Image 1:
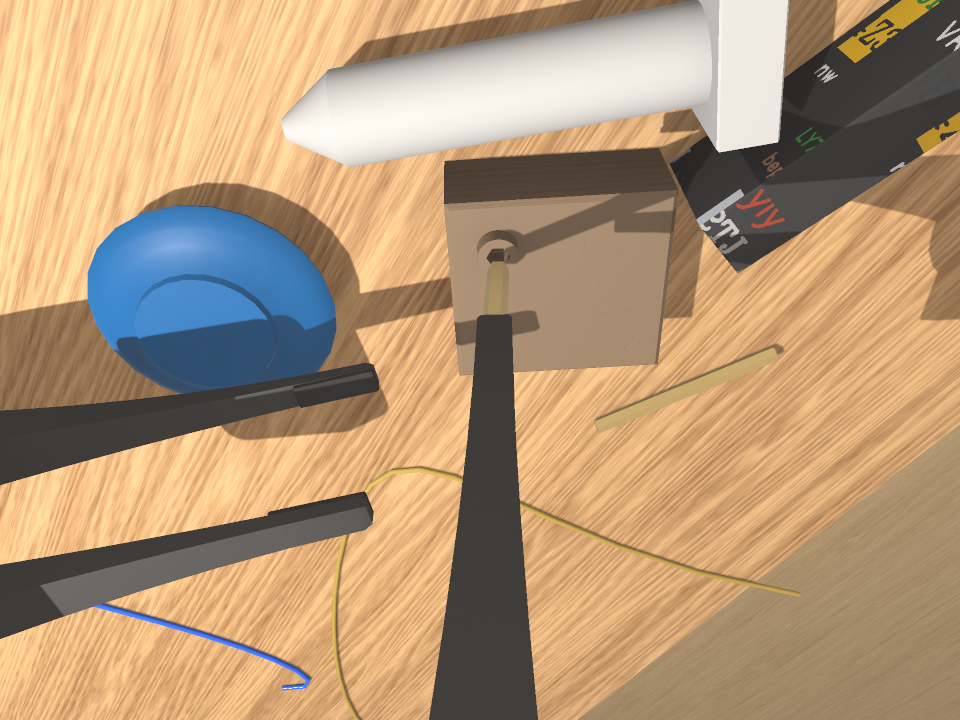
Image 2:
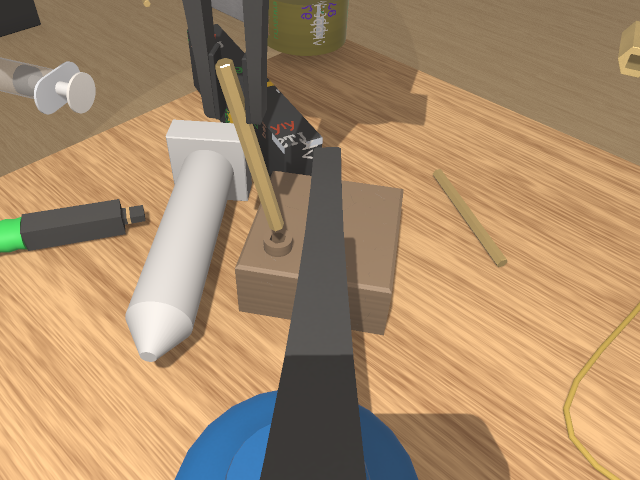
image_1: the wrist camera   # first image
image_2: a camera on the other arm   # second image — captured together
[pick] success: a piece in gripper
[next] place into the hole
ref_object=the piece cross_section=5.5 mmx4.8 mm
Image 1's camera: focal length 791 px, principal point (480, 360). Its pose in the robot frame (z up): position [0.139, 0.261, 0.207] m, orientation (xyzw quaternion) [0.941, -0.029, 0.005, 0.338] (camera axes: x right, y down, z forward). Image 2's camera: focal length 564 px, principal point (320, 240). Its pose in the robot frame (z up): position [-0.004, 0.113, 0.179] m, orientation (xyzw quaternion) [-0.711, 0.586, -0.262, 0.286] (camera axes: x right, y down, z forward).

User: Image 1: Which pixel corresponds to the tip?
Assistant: (498, 269)
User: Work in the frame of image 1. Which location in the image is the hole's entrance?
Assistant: (498, 257)
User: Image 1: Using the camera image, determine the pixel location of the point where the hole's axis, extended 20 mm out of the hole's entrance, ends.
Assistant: (502, 301)
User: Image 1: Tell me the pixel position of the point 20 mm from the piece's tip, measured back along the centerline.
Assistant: (496, 301)
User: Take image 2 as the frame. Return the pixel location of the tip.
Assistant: (277, 226)
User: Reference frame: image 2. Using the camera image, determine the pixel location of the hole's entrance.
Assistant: (277, 237)
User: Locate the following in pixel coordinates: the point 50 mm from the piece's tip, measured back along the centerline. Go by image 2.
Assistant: (239, 111)
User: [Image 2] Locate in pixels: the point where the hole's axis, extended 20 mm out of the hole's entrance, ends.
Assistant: (277, 196)
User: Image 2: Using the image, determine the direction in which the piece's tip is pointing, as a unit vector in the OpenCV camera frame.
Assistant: [0.18, 0.68, 0.71]
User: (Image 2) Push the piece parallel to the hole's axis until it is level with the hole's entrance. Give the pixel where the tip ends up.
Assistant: (277, 238)
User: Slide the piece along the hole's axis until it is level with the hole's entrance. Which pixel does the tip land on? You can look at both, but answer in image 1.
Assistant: (497, 257)
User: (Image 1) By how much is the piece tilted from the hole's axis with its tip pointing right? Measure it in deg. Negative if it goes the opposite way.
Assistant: 3
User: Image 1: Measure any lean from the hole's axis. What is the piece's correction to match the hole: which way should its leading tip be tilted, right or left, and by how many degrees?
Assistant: Left, 3 degrees
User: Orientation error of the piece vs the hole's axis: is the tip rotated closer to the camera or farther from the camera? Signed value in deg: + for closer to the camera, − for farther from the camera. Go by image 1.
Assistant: -12
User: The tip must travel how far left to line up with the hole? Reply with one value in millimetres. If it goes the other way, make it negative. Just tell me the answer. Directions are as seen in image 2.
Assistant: -0.2
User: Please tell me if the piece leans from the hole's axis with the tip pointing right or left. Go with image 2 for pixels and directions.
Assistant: right
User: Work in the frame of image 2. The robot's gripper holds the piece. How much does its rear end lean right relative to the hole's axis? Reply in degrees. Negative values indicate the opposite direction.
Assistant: -12
